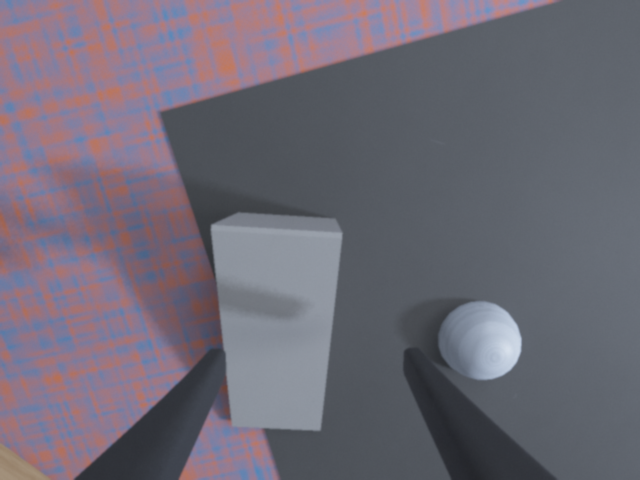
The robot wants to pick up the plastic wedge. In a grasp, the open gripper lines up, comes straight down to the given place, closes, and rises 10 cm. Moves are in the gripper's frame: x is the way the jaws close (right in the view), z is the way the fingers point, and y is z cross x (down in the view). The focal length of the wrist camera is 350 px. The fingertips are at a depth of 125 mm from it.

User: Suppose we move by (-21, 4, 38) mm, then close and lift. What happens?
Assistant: It's held firmly, and lifts cleanly.

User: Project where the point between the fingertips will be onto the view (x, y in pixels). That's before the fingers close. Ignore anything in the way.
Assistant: (269, 327)

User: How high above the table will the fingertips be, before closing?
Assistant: 16 mm

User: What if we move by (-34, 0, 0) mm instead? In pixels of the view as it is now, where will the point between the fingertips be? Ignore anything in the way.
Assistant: (218, 361)

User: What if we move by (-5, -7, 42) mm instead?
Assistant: (304, 301)

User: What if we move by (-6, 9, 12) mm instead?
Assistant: (299, 367)
